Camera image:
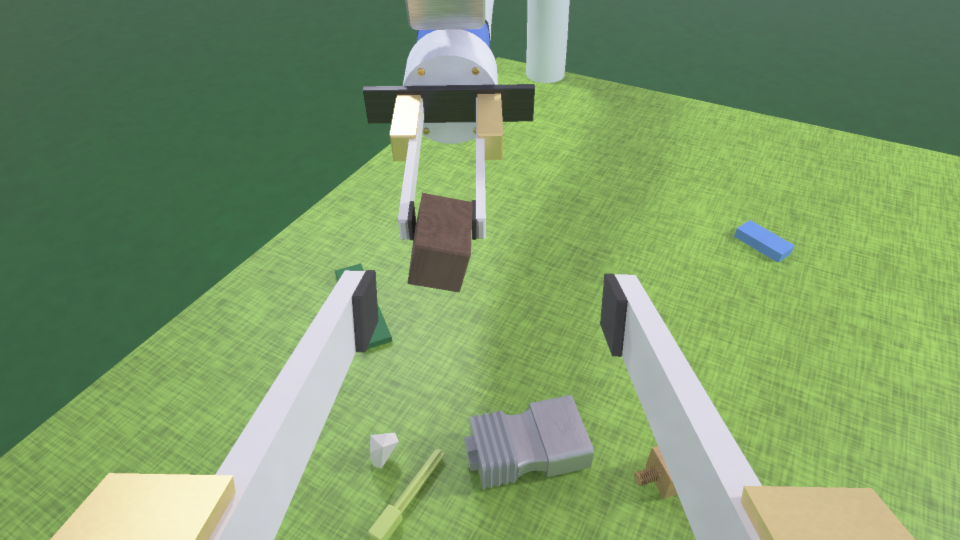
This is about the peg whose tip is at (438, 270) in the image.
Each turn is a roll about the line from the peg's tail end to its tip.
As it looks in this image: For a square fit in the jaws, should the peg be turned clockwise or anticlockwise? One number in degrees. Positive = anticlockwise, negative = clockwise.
+14
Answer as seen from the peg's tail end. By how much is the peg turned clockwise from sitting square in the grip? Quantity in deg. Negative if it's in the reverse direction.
-14
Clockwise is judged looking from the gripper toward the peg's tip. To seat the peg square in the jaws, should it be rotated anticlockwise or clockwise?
Clockwise
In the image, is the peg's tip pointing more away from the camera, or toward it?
Toward
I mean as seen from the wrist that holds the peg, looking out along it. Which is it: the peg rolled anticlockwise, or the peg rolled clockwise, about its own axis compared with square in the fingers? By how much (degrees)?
Anticlockwise, 14 degrees
